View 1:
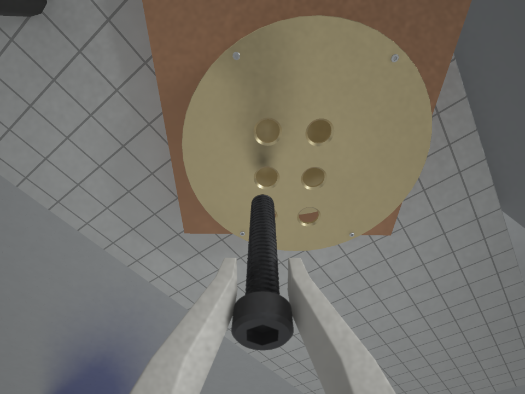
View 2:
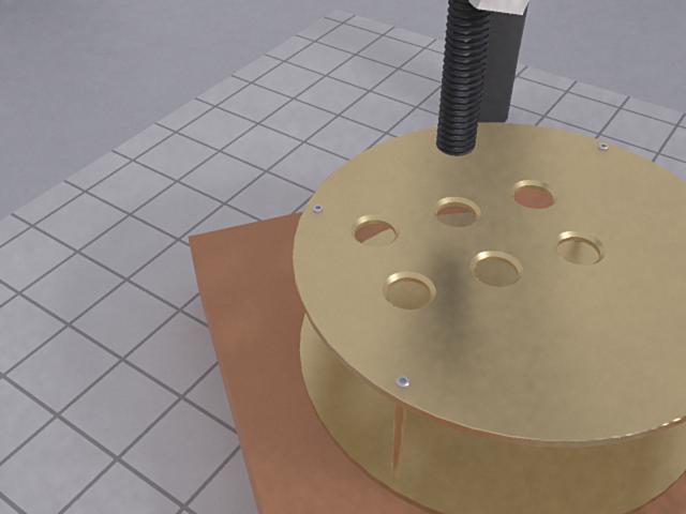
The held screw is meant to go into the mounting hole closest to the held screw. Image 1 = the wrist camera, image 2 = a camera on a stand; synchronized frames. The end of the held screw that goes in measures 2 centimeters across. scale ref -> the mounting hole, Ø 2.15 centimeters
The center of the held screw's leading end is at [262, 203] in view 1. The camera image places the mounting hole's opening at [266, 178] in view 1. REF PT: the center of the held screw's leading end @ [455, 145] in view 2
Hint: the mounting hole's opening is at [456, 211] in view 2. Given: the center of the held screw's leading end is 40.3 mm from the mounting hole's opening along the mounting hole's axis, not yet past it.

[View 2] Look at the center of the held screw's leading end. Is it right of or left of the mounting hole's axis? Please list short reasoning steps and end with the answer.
Tip at [455, 145], mounting hole at [456, 211]
Gap along the axis ≈ 40.3 mm
Pushed straight in, it lands at [448, 208]
Its miss has a component of 8.6 px left
Scale that way ≈ 1.89 px/mm
Offset = 8.6 / 1.89 = 4.6 mm
Final answer: left
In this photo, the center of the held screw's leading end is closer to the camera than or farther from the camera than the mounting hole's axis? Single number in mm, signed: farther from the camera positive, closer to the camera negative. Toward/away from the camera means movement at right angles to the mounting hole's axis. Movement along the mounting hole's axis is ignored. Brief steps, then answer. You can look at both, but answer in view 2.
View 2: tip at [455, 145], mounting hole at [456, 211]
View 1: tip at [262, 203], mounting hole at [266, 178]
Let g be the gap along the axis, d the offset away from view 2's camera, and s the offset to the right in view 2
s ≈ -4.5 mm
In view 2 it looks 32.5 mm out along the axis: 0.78 g + 0.63 d = 32.5
In view 1 it looks -4.1 mm across the axis (right is positive): -0.85 d + 0.52 s = -4.1
Solving: g = 40.0 mm, d = 2.1 mm
Final answer: 2.1
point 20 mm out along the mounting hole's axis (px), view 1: [267, 188]
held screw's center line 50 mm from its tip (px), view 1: [262, 243]
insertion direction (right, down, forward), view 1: [0.00, -0.53, 0.85]
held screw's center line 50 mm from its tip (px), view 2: [465, 53]
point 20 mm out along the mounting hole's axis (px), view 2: [460, 181]
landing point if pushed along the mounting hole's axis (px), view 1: [262, 180]
